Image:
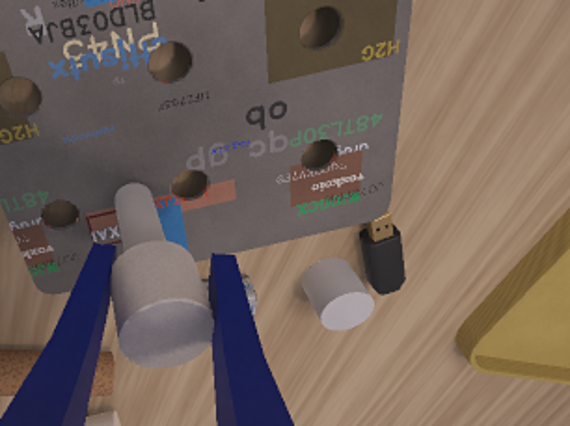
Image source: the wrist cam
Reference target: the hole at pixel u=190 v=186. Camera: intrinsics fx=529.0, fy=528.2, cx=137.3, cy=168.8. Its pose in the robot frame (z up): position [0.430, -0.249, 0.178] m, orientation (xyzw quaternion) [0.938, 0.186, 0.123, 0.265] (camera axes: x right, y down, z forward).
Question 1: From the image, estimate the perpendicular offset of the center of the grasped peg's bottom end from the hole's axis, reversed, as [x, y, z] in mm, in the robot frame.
[18.2, 8.6, 0.0]
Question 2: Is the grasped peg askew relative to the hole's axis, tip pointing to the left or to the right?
left
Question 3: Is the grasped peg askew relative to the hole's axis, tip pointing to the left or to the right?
left
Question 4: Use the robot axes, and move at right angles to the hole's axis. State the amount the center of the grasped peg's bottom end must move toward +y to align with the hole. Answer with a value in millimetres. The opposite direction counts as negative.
+8.6
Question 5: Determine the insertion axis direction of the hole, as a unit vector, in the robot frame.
[0.00, 0.00, -1.00]
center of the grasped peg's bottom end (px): [133, 199]
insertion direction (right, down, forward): [-0.13, -0.54, 0.83]
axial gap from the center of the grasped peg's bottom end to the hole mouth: 4.3 mm
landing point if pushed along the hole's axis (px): [131, 191]
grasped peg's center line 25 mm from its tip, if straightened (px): [143, 249]
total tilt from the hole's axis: 2°
